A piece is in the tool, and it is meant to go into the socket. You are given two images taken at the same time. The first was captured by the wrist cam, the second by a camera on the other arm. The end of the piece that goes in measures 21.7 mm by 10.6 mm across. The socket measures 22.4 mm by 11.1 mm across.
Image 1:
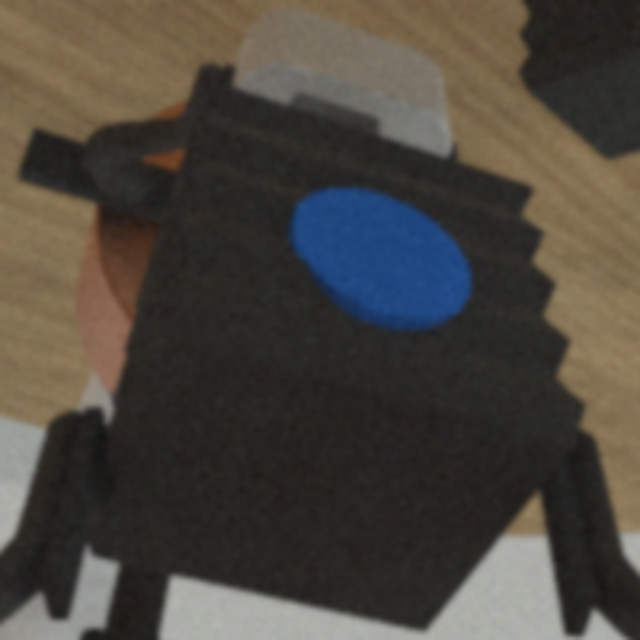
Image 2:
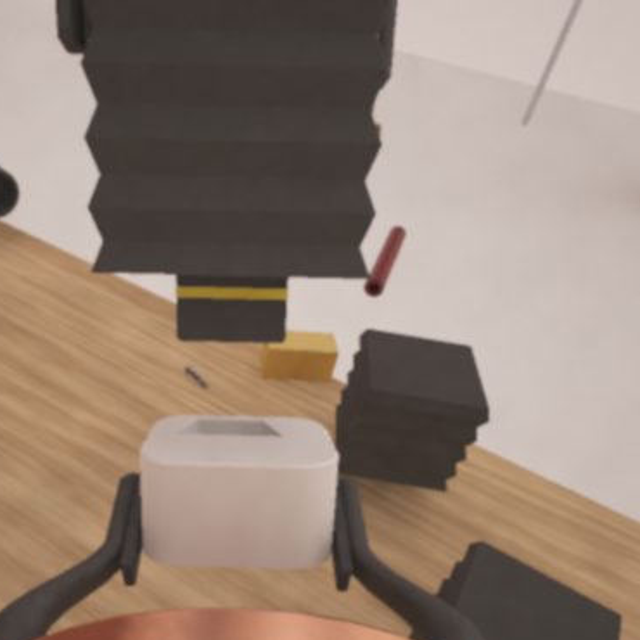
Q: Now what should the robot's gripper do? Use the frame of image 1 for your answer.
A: It's lined up and straight, so push it straight in.
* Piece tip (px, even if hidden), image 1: [325, 197]
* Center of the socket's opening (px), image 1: [328, 132]
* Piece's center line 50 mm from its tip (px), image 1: [318, 440]
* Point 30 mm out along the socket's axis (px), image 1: [325, 239]
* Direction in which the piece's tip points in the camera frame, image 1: [0.03, -0.64, 0.76]
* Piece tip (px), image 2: [231, 338]
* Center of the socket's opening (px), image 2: [230, 427]
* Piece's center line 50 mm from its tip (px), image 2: [236, 67]
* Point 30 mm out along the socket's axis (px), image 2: [233, 286]
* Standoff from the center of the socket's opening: 1.93 cm
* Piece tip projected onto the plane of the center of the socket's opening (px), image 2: [229, 427]
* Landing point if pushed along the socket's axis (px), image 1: [328, 131]
